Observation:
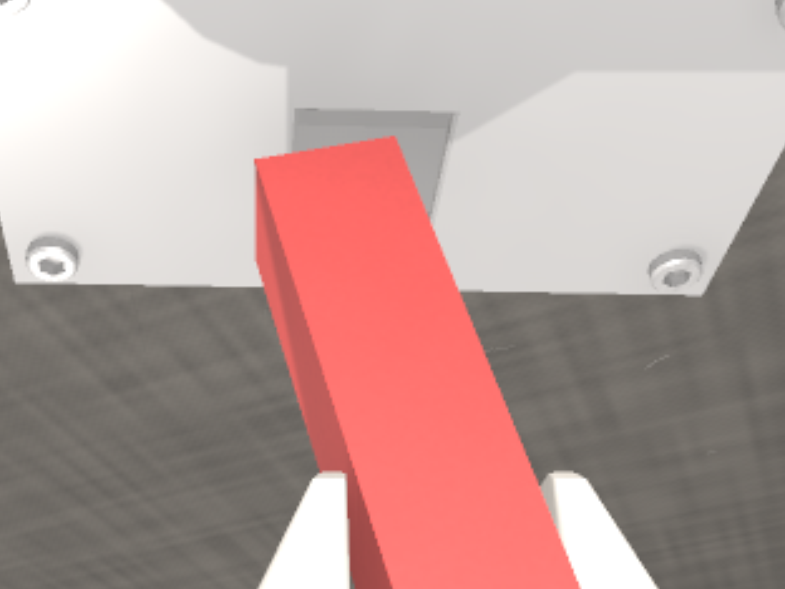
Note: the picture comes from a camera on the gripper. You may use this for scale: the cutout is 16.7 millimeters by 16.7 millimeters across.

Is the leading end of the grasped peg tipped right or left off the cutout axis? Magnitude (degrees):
13° left
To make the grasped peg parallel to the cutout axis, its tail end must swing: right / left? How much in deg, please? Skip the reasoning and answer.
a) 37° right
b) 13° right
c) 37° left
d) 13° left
d
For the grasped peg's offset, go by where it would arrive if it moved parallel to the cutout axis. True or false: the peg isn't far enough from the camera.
True
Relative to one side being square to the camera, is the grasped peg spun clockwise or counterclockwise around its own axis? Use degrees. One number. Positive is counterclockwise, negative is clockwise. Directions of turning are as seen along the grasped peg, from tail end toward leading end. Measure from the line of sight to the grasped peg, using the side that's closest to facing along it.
-16
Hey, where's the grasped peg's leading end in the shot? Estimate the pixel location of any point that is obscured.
(322, 201)
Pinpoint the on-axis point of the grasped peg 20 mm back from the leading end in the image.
(373, 345)
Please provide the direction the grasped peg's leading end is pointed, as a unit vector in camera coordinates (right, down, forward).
[-0.22, -0.85, 0.48]
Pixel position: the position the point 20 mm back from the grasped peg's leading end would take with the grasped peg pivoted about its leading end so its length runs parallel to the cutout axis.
(327, 354)
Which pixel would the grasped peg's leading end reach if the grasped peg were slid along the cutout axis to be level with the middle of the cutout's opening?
(320, 142)
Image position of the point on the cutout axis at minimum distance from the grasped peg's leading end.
(371, 228)
